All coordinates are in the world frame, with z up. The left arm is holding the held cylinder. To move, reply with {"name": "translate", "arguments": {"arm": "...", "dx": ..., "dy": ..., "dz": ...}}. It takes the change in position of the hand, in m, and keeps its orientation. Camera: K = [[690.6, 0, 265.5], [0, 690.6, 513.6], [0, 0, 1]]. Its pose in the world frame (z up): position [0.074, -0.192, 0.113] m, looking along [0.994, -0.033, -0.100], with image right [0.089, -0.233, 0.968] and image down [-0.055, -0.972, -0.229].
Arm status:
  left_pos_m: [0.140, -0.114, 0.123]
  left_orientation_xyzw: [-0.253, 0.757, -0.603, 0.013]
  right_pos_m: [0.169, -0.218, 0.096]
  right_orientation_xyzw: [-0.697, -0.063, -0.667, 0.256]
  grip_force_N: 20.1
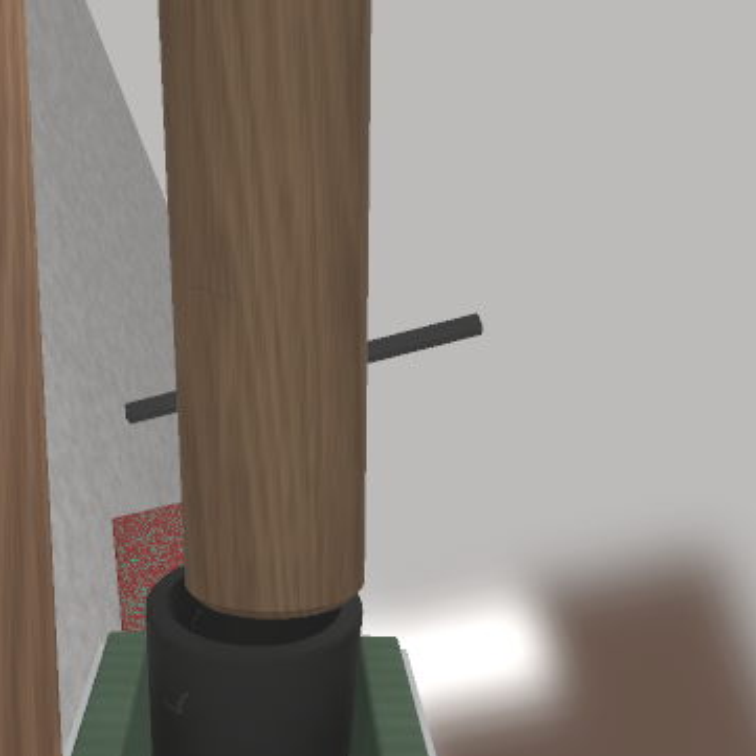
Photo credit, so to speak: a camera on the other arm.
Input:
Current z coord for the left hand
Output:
0.123 m

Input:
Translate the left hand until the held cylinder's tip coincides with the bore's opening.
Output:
{"name": "translate", "arguments": {"arm": "left", "dx": 0.007, "dy": -0.001, "dz": -0.004}}
